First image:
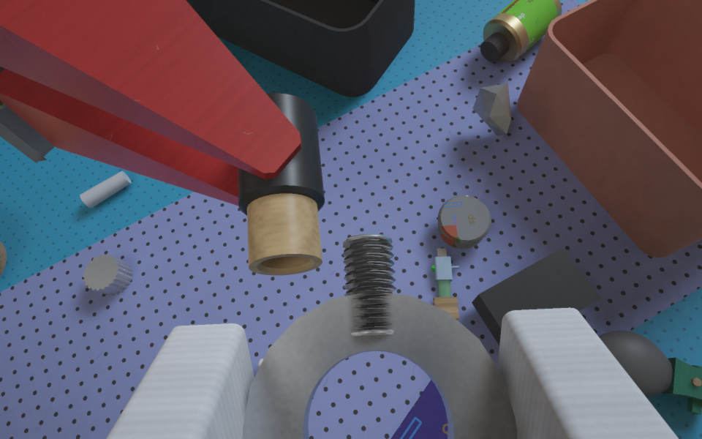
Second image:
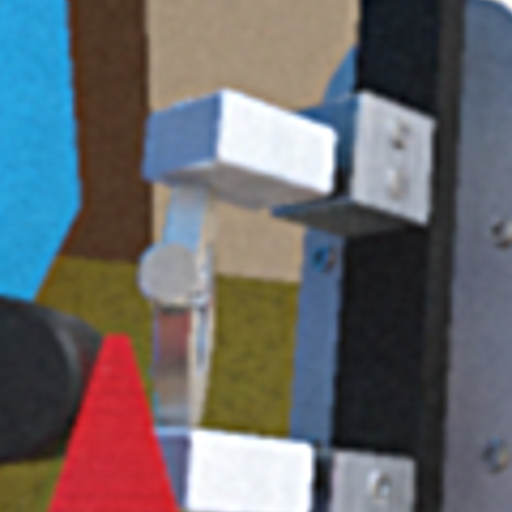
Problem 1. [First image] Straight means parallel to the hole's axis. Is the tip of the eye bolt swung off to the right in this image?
Yes.
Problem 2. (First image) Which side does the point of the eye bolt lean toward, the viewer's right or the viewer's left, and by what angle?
The viewer's right, 4°
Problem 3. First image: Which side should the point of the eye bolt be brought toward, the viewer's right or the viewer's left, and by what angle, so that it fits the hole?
The viewer's left, 4°
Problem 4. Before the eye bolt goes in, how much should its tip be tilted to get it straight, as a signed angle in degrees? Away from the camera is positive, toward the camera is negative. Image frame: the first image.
+3°
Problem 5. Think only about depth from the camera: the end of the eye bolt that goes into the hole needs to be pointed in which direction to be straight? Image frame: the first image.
Away from the camera
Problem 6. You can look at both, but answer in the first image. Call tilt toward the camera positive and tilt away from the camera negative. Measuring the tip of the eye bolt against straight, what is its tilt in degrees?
+3°
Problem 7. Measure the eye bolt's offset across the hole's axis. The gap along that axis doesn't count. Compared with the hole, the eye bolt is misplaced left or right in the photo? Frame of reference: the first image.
Right
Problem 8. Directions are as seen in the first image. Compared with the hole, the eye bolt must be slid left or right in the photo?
Left
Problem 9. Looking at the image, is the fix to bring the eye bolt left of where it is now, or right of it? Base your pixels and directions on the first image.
The fix is to bring it left.
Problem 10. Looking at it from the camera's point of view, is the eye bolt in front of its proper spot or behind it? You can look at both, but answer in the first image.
front
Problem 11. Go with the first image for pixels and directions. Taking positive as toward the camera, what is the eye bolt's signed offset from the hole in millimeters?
+11 mm
